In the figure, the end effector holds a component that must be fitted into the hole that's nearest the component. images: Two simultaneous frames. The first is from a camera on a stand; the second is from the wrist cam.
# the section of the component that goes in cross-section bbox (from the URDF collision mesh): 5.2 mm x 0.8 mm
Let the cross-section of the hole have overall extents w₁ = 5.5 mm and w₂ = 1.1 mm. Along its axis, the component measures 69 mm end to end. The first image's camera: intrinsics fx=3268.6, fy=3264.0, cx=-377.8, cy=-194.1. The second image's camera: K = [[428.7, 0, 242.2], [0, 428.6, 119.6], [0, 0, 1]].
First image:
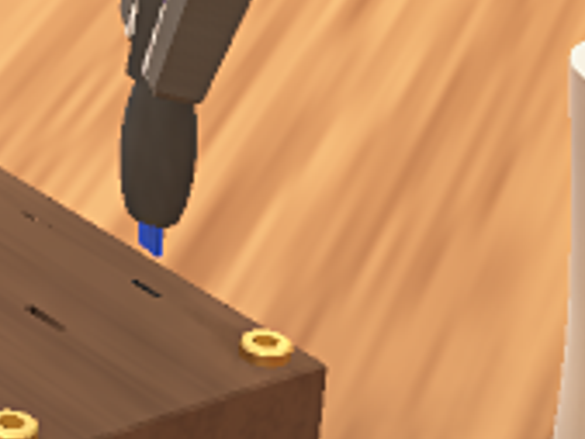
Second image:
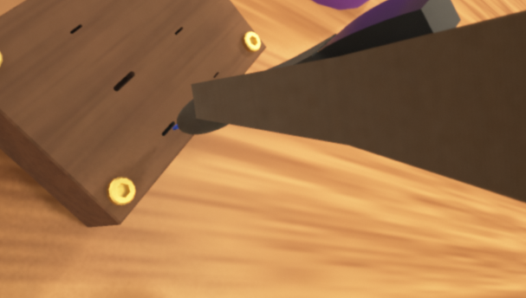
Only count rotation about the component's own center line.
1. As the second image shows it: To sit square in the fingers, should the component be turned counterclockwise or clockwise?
clockwise

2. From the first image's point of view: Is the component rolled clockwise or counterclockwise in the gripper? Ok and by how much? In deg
counterclockwise, 22°

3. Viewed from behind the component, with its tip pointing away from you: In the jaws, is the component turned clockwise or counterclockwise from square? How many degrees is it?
counterclockwise, 22°
